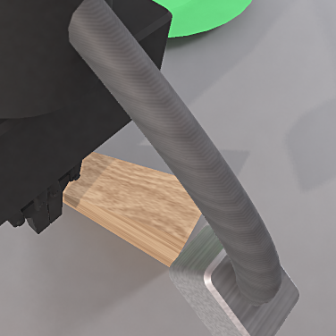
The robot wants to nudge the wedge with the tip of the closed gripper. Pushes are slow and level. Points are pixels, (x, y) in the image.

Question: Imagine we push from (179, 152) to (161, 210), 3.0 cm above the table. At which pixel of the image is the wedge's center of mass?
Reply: (134, 202)

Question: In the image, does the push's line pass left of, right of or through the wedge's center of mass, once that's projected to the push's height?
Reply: Right of it

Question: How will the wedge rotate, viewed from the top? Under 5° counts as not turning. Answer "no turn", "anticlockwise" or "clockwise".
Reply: clockwise
